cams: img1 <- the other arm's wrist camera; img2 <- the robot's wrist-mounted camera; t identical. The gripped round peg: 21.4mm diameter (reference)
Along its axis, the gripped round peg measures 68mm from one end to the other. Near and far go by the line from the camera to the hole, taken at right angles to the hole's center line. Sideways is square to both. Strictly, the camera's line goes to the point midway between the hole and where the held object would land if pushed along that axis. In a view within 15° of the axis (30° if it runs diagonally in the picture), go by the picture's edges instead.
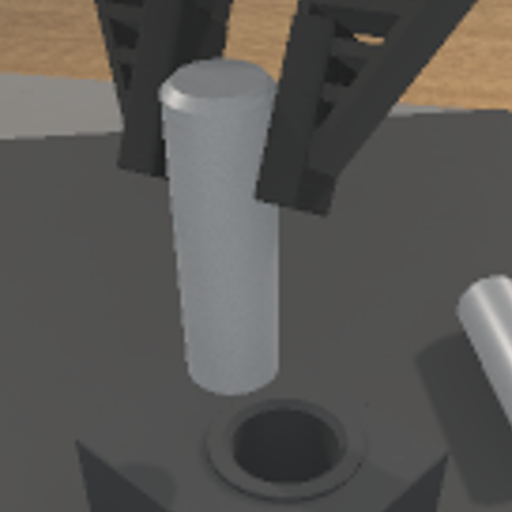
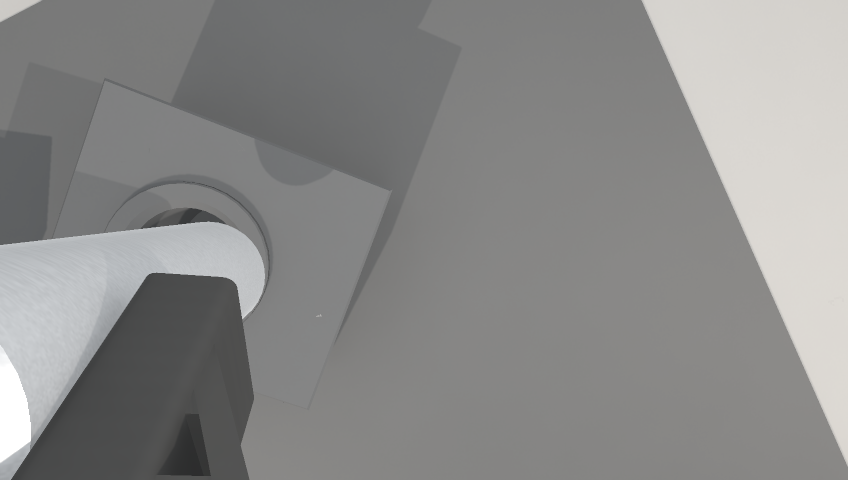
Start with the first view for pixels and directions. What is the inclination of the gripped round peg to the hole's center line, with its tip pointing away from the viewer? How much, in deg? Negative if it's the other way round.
0.9
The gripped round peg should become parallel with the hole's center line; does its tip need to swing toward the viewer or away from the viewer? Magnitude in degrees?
toward, 0.9°
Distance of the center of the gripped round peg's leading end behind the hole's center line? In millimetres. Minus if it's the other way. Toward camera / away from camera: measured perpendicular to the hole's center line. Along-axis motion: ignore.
4.3
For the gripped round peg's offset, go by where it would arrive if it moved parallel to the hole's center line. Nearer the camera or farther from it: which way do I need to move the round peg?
Nearer the camera.
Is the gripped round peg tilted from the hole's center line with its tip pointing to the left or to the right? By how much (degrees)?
right, 0.9°
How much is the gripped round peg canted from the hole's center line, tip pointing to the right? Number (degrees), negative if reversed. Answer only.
0.9
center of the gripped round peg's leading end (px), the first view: [233, 370]
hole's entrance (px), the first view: [285, 439]
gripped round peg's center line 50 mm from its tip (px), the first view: [223, 171]
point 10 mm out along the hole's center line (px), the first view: [285, 409]
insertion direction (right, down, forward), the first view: [0.02, 0.70, 0.72]
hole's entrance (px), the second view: [184, 264]
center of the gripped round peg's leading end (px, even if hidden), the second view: [213, 274]
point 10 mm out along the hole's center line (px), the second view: [164, 271]
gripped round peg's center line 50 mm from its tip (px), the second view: [31, 353]
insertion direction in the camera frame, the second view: [-0.09, -0.10, 0.99]
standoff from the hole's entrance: 18.3 mm
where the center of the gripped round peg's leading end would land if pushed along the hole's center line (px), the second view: [240, 260]
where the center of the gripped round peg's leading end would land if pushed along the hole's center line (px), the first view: [235, 427]
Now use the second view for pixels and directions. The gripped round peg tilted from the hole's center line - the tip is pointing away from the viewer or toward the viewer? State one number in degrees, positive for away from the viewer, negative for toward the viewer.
0.9
